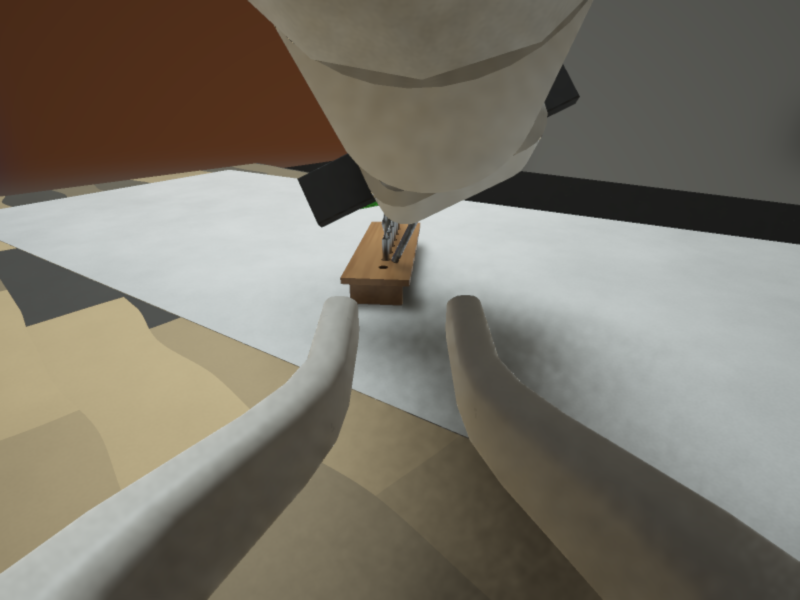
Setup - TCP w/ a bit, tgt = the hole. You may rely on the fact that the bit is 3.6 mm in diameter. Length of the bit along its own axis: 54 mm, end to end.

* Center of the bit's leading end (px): [394, 262]
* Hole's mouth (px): [383, 267]
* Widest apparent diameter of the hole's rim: 10 px
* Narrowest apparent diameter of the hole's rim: 4 px
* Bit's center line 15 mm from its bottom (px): [408, 233]
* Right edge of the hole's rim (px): [388, 267]
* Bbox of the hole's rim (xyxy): [378, 265, 388, 269]
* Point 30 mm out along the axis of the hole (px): [381, 203]
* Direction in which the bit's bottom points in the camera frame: [-0.43, 0.85, 0.30]
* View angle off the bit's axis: 77 degrees
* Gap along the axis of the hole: 2.1 mm
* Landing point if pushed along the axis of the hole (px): [394, 266]
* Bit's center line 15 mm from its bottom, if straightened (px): [393, 231]
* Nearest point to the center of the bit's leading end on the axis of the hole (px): [383, 263]
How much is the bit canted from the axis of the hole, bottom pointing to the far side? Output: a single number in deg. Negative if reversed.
-6
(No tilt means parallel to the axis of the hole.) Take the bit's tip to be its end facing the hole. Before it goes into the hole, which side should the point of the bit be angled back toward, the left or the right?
It should be angled back toward the right.
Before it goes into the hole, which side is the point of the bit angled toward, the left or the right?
It's angled toward the left.
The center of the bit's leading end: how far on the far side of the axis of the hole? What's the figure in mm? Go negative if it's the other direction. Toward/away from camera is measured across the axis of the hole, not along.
+1.3
